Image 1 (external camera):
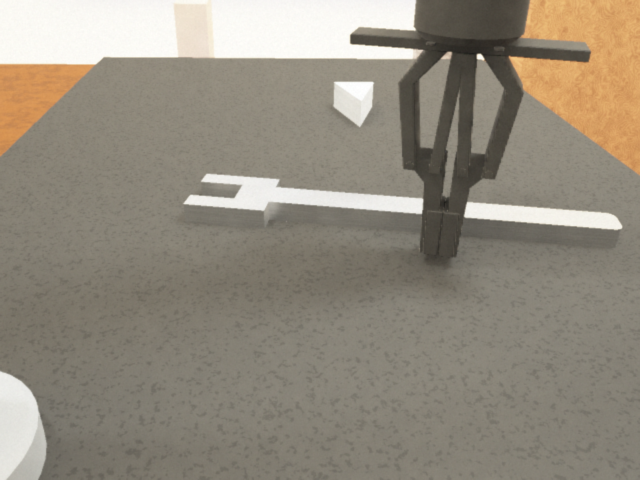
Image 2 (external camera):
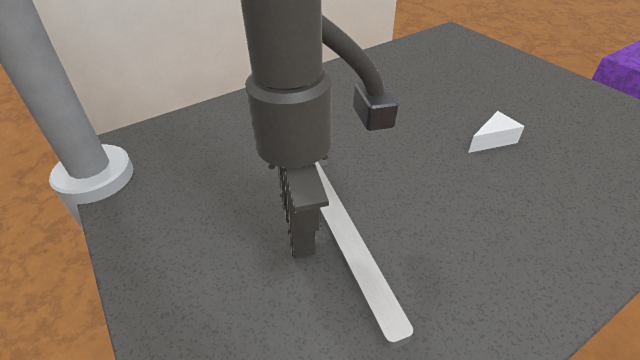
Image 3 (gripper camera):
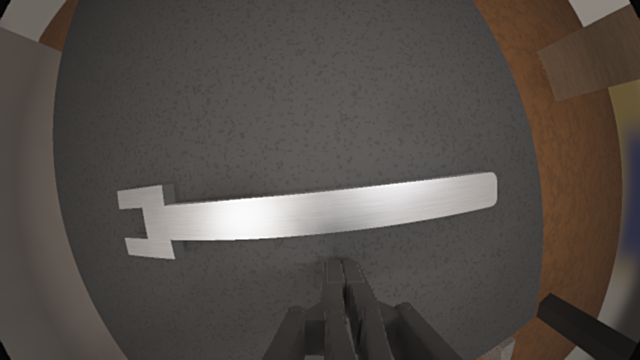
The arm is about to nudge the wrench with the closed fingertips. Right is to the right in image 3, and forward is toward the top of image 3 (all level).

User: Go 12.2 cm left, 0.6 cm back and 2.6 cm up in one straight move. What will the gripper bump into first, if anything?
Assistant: Nothing
